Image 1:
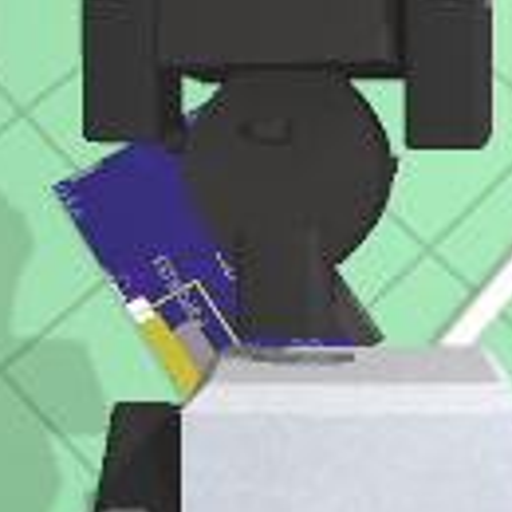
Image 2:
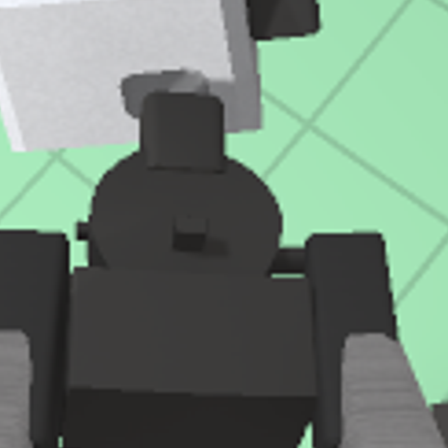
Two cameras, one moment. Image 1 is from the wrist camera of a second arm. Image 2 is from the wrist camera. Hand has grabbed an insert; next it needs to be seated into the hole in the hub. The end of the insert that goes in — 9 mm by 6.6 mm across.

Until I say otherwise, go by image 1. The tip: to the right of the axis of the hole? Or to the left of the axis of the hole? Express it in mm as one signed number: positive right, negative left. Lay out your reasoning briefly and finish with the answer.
Tip at (286, 337), hole at (303, 357)
Gap along the axis ≈ 1.9 mm
Pushed straight in, it lands at (286, 355)
Its miss has a component of 16.9 px left
Scale that way ≈ 10.43 px/mm
Offset = 16.9 / 10.43 = 1.6 mm
Final answer: -1.6

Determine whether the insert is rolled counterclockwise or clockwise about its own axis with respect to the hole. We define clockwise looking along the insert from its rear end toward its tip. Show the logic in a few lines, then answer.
Across its tip, its midline runs from (243, 335) to (328, 337)
Matched to the hole, that would run from (241, 336) to (330, 337)
So it's rolled about 15° clockwise
Final answer: Clockwise

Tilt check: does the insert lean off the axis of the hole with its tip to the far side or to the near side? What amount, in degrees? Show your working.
If it were straight, the insert would be seen about 81° from end-on
It's seen about 88° from end-on
Its rear end leans 88 - 81 = 7° to the far side, so its tip points to the near side
Final answer: Near side, 7 degrees

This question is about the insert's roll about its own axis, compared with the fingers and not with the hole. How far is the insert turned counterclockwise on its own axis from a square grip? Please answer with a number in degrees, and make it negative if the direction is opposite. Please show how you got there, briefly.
Across its tip, its midline runs from (243, 335) to (328, 337)
Square in the fingers, that would run from (242, 335) to (330, 337)
So it's rolled about 7° clockwise
Final answer: -7

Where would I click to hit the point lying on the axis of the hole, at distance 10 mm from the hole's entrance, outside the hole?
(302, 255)

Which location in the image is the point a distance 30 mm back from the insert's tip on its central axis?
(289, 34)

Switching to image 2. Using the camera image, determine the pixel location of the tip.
(181, 110)

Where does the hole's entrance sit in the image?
(165, 95)

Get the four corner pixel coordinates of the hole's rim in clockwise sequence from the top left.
(117, 75), (204, 66), (213, 113), (128, 121)

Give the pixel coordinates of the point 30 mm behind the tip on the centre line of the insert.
(184, 344)

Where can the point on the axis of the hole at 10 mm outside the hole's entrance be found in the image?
(165, 159)

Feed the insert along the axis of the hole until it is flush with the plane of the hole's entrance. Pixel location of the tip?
(181, 98)

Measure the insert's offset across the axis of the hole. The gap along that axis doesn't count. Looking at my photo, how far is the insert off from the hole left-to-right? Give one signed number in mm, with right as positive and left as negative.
+1.7 mm

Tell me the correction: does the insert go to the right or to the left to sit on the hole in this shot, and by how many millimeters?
To the left, 1.7 millimeters

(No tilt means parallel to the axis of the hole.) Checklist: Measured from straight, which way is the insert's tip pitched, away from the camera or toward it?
The tip is pitched 7° toward the camera.

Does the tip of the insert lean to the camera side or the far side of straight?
It leans to the camera side, by 7°.
